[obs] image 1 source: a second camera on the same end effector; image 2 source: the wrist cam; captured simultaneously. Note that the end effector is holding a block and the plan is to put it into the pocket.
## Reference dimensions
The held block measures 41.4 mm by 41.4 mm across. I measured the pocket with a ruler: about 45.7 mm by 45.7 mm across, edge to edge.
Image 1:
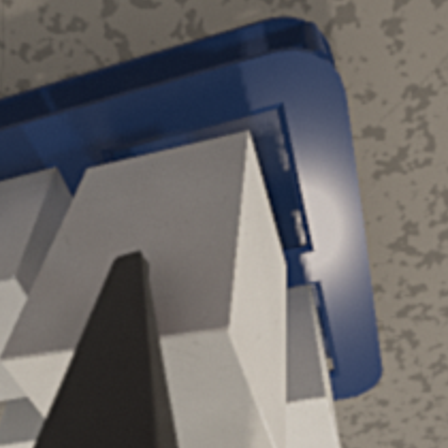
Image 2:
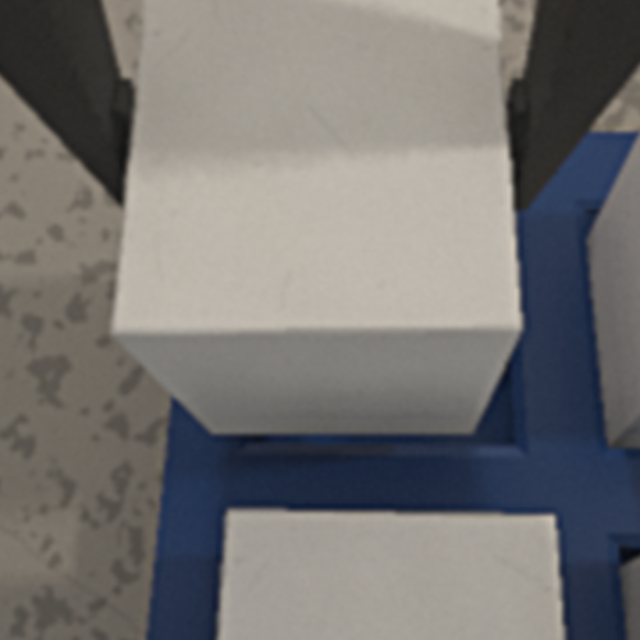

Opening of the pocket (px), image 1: (213, 204)
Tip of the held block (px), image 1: (191, 218)
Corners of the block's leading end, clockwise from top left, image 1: (87, 168), (248, 129), (285, 265), (146, 288)
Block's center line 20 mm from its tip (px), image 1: (181, 268)
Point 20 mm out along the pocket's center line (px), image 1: (213, 248)
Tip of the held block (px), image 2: (343, 308)
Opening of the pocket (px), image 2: (383, 317)
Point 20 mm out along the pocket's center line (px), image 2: (386, 275)
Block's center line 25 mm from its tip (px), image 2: (335, 260)
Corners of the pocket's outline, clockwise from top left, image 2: (266, 203), (502, 206), (516, 445), (250, 441)
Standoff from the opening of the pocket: 0.0151 m
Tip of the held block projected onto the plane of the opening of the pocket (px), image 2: (344, 337)
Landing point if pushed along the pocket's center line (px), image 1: (193, 187)

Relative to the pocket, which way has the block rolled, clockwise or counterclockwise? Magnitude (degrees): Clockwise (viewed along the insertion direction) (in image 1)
1 degree counterclockwise

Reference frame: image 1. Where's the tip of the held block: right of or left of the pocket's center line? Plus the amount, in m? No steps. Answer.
0.0060 m left

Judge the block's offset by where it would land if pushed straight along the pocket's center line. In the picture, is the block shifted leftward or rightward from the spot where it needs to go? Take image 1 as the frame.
It's shifted leftward.

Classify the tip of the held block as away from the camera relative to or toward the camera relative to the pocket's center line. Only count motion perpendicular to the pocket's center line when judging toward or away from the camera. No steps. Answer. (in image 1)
Toward

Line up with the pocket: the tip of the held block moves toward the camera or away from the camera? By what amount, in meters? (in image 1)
0.0056 m away

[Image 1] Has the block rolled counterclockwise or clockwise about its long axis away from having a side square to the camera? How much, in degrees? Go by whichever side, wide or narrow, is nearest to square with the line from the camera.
27 degrees counterclockwise

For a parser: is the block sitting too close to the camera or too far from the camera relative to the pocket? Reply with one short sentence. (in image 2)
It is too close to the camera.

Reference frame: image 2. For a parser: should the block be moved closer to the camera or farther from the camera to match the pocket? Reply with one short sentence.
It should be moved farther from the camera.
